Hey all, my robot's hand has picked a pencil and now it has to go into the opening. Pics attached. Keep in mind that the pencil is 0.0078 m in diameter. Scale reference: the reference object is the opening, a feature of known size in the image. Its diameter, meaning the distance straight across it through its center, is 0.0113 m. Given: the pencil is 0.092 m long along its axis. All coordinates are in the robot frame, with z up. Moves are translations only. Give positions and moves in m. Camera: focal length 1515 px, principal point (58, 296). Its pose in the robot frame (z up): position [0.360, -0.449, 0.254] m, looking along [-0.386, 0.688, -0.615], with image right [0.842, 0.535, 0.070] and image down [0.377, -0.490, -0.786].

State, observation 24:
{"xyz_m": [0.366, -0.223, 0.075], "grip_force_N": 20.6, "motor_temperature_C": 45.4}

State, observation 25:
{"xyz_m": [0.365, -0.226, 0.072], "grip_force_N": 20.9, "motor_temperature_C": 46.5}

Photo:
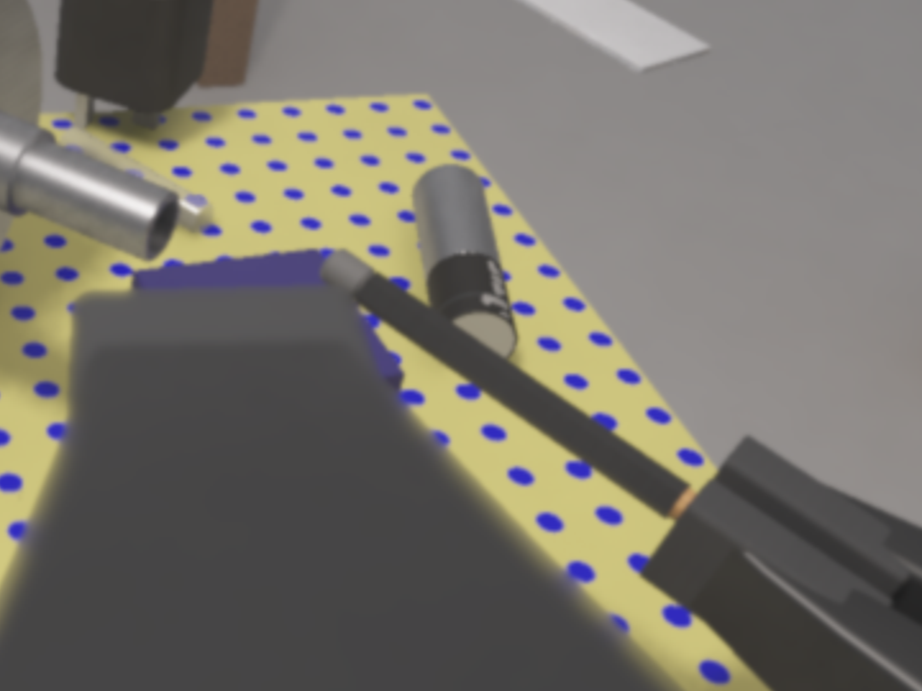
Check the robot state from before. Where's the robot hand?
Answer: [0.365, -0.226, 0.072]
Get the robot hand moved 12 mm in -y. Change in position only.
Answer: [0.000, -0.012, 0.000]
